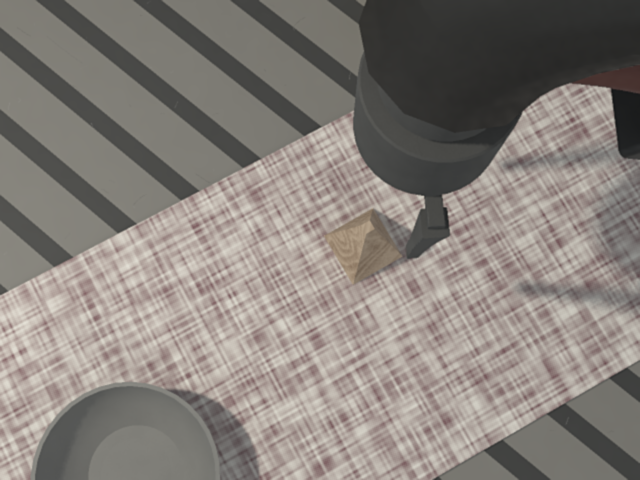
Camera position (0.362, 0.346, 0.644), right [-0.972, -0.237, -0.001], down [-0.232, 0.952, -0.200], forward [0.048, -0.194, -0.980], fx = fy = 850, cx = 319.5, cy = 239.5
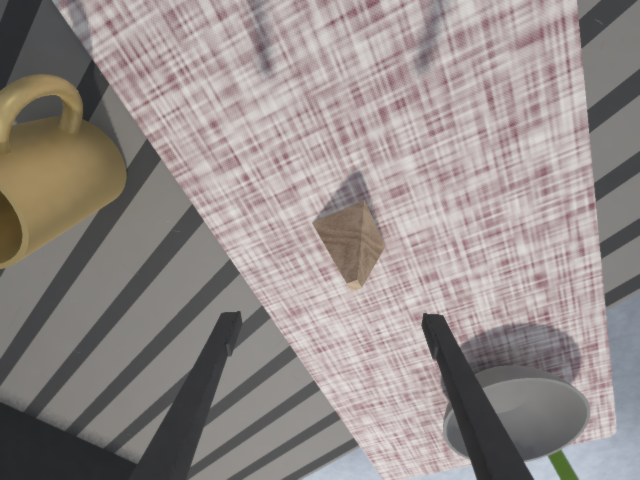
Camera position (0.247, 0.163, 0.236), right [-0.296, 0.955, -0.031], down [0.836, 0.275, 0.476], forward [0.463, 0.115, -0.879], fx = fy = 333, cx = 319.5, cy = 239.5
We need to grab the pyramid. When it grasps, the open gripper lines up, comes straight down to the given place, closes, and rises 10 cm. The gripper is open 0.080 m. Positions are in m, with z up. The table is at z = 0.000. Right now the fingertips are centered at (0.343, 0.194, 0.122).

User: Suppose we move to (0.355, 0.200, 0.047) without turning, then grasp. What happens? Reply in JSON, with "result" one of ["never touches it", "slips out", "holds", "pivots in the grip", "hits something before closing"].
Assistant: {"result": "slips out"}

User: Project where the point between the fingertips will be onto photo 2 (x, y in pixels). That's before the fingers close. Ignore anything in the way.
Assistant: (334, 255)

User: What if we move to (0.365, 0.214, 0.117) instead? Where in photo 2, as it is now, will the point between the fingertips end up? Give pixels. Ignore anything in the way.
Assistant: (354, 353)

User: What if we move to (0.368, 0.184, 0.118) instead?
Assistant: (295, 342)

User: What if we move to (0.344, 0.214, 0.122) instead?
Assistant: (372, 330)

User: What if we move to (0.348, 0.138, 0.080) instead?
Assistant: (230, 244)

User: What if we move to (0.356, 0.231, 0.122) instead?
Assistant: (396, 356)

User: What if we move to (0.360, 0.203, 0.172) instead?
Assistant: (340, 457)

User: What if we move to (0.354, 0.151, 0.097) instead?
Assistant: (243, 278)

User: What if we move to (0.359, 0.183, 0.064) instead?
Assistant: (306, 267)
